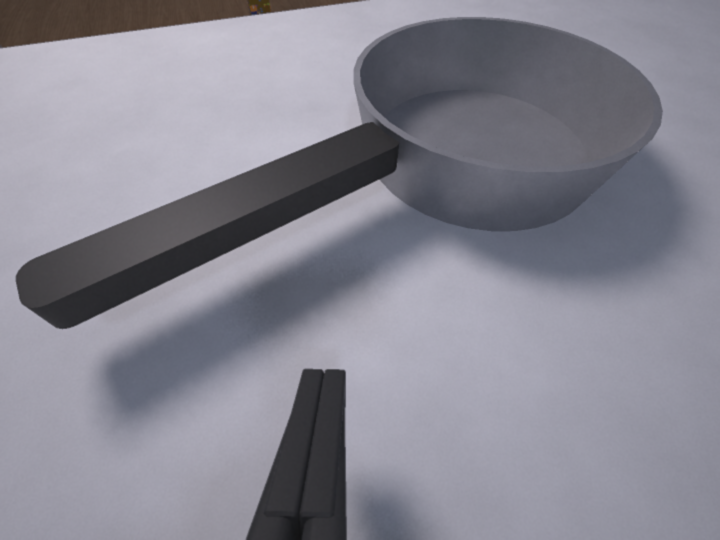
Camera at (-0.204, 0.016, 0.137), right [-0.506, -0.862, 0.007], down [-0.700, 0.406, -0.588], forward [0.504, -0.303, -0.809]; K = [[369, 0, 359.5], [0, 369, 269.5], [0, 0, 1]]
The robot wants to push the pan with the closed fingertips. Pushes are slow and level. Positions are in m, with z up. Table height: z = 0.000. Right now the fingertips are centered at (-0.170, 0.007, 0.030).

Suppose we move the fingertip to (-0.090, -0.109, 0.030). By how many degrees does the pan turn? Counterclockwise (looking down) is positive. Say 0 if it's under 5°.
0

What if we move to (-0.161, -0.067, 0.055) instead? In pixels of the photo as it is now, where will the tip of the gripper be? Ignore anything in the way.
(519, 219)

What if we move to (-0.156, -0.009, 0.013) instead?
(349, 351)

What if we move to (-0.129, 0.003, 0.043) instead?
(274, 260)

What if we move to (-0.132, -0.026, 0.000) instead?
(357, 299)
